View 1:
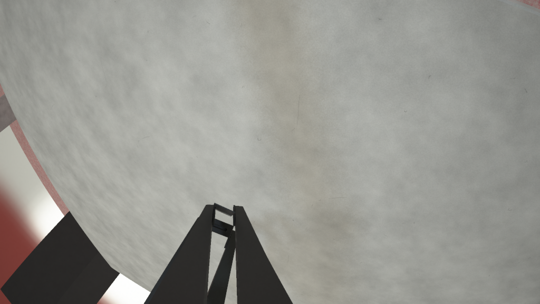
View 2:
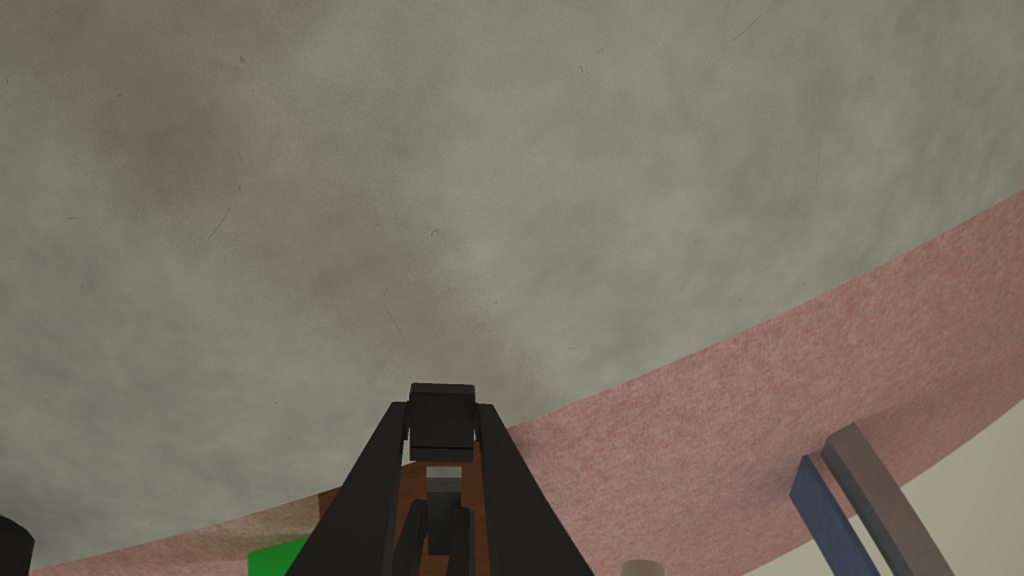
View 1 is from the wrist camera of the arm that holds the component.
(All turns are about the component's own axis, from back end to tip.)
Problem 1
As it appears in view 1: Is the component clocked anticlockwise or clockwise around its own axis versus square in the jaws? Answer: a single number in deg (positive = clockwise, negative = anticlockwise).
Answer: 22

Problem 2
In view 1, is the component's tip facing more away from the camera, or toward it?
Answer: Away

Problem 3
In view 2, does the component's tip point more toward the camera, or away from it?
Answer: Toward
